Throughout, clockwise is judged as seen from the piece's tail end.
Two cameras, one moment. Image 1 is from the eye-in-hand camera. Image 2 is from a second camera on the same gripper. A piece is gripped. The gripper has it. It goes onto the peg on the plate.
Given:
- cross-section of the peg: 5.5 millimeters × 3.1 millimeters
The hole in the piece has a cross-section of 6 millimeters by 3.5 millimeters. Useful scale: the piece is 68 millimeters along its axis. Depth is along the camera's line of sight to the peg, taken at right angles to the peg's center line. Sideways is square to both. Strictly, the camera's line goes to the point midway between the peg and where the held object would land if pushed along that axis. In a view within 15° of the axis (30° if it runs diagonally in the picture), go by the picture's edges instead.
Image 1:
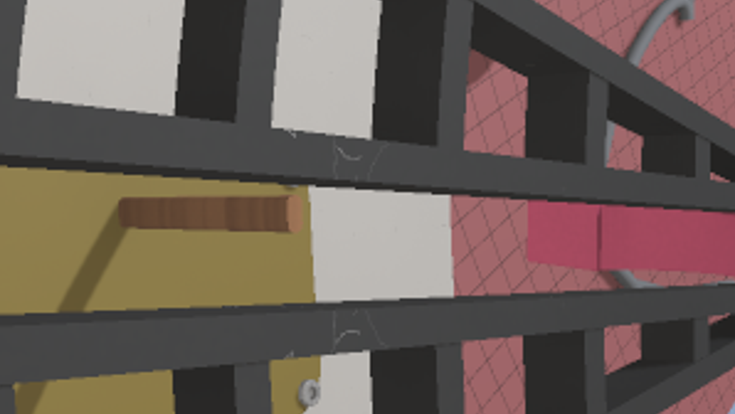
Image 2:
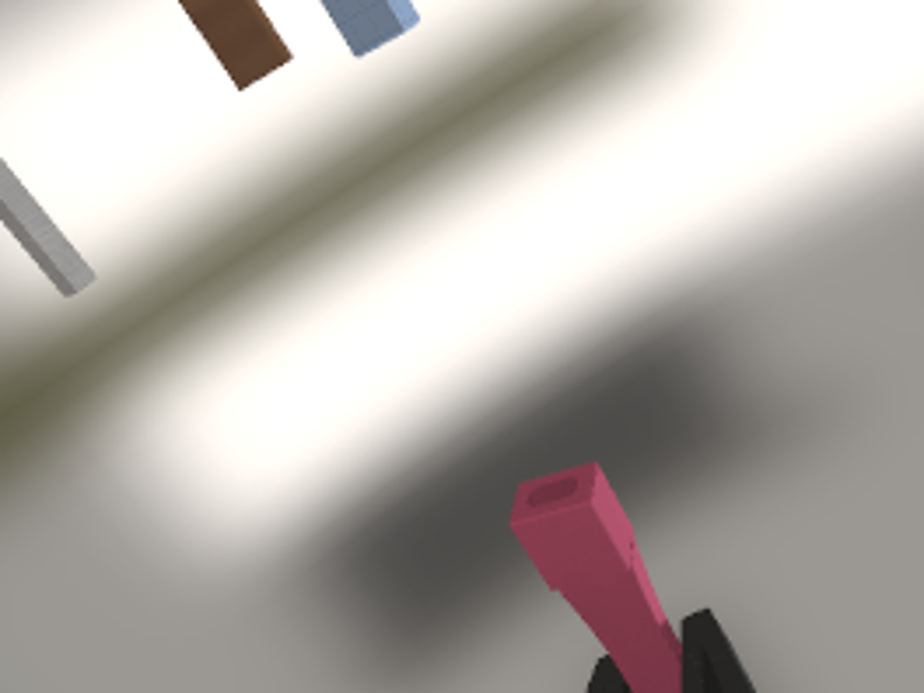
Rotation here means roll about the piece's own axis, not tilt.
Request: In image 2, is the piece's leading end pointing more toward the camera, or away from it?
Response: toward
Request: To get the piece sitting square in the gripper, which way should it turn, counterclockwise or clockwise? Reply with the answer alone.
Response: clockwise
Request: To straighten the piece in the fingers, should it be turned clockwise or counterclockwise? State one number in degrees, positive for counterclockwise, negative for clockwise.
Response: -10
